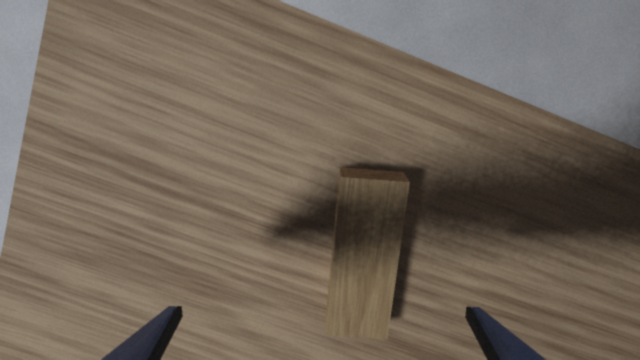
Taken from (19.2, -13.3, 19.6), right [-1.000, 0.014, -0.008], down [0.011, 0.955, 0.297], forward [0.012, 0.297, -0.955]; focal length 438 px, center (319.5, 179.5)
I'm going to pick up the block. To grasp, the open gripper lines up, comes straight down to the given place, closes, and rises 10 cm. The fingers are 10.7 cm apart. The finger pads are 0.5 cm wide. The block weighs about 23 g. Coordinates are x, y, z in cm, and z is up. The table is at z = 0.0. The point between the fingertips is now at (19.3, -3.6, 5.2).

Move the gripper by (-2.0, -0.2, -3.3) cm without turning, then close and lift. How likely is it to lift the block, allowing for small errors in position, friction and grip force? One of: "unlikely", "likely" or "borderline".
unlikely

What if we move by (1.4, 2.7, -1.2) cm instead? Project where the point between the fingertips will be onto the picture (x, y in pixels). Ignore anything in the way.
(290, 351)

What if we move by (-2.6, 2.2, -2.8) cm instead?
(380, 316)
